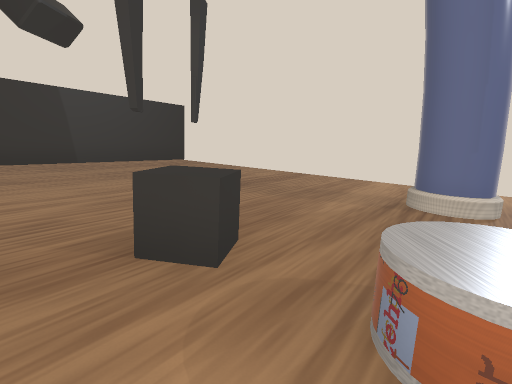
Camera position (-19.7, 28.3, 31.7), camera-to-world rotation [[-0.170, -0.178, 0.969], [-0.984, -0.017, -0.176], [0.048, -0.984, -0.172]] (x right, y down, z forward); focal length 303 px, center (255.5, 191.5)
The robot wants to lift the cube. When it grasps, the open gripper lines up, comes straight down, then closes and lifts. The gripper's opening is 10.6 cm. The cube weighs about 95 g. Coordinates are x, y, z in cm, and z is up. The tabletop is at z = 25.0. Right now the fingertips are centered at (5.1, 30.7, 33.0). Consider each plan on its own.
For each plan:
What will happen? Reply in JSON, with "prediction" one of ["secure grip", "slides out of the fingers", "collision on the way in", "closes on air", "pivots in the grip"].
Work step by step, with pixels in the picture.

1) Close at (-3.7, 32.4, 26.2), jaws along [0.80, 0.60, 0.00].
Open fingertips: (86, 218) and (178, 274)
Their height above the table: 1.2 cm
Way in: clear.
Between the pads: nothing. They close 0.5 cm to the side of it.
Answer: {"prediction": "closes on air"}

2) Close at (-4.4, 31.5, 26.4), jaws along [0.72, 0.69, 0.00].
Open fingertips: (86, 221) and (213, 273)
Their height above the table: 1.4 cm
Way in: clear.
Between the pads: nothing. They close 0.4 cm to the side of it.
Answer: {"prediction": "closes on air"}

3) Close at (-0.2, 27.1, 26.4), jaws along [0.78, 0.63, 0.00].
Open fingertips: (174, 205) and (286, 240)
Their height above the table: 1.4 cm
Way in: clear.
The fingers overlap it by 3.4 cm from their tips.
They meet a corner or a slope.
That's too steep for friction to hold.
Answer: {"prediction": "slides out of the fingers"}
